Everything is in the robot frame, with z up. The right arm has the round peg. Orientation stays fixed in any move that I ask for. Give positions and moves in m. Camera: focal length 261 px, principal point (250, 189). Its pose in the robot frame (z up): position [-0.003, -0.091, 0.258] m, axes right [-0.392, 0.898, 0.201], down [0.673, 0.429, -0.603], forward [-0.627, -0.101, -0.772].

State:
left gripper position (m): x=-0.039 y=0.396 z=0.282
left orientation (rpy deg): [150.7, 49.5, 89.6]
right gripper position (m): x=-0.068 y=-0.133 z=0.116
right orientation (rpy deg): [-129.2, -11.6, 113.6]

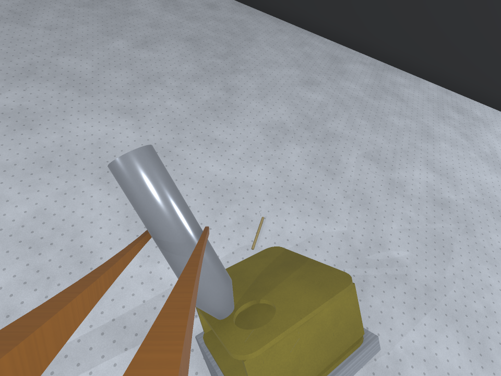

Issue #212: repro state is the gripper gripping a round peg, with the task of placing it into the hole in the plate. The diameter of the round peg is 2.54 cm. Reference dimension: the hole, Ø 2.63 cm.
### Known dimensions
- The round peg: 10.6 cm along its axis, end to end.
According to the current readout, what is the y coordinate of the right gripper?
-0.133

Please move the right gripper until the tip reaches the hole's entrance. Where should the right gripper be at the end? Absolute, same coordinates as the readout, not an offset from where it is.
x=-0.074 y=-0.117 z=0.119
